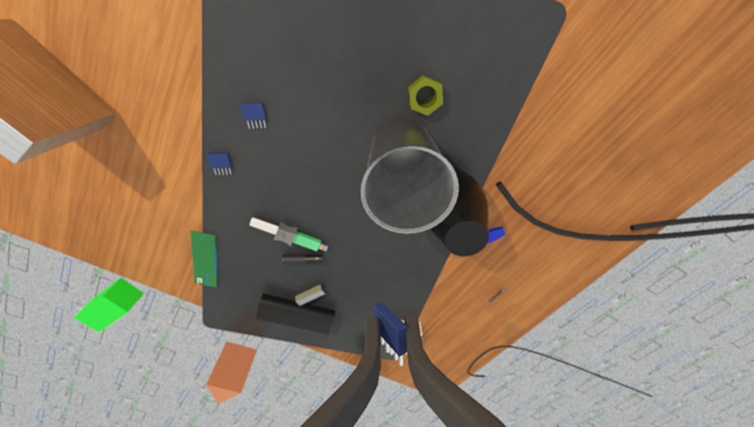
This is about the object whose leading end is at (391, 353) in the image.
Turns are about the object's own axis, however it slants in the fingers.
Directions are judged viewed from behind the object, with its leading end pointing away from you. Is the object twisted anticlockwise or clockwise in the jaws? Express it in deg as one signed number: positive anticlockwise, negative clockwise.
+32
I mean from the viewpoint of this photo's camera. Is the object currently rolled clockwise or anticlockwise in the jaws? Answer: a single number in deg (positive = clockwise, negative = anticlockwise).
-32
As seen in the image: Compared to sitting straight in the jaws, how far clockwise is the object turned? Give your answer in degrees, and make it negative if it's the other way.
-32
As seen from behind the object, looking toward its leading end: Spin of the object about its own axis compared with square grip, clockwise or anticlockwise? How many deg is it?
32 degrees anticlockwise
